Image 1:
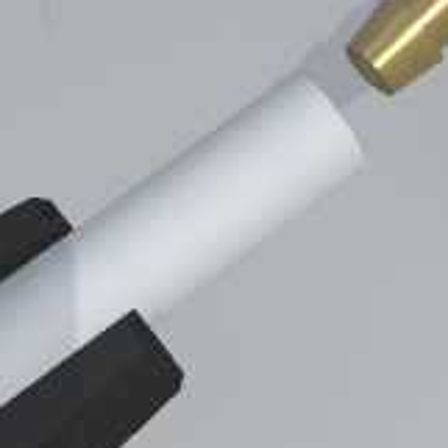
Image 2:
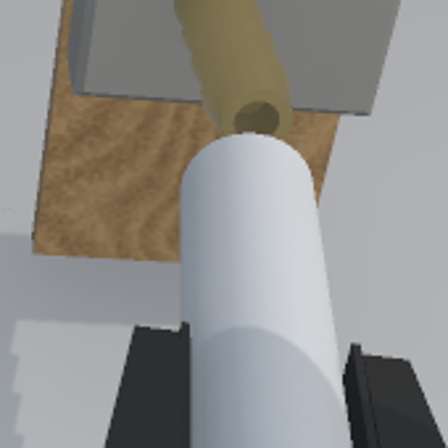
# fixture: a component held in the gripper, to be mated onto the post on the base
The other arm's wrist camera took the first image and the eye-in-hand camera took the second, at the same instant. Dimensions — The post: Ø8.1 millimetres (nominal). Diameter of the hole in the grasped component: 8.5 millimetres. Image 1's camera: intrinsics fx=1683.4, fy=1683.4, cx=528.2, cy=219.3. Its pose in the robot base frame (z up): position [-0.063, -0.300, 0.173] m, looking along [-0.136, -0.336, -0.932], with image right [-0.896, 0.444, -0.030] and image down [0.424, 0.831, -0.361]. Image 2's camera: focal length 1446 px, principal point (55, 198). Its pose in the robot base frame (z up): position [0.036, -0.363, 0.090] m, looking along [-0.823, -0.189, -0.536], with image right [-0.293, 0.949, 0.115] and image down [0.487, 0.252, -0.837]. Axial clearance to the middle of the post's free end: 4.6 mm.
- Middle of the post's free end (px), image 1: (368, 71)
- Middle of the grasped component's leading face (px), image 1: (333, 116)
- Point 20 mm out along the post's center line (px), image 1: (215, 217)
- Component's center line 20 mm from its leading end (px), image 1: (163, 240)
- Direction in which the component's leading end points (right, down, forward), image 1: [0.77, -0.60, 0.21]
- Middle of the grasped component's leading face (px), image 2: (246, 188)
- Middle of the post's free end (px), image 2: (256, 121)
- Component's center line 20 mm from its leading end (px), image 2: (256, 328)
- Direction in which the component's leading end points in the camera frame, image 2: [0.07, -0.53, 0.85]
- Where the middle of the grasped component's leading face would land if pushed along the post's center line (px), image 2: (237, 161)
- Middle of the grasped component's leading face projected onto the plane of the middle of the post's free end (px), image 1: (367, 84)

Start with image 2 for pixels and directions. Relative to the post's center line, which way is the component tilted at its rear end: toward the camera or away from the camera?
Toward

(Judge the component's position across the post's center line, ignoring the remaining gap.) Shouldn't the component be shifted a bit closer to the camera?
Yes

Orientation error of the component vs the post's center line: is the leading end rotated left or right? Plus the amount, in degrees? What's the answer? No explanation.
Right, 7°

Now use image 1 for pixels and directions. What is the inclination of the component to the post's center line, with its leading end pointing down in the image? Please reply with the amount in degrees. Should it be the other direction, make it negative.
7

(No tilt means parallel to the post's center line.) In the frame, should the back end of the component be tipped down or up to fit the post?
down

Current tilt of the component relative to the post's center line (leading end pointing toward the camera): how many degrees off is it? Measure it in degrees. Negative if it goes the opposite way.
3

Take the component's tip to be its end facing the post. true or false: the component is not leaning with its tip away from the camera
true
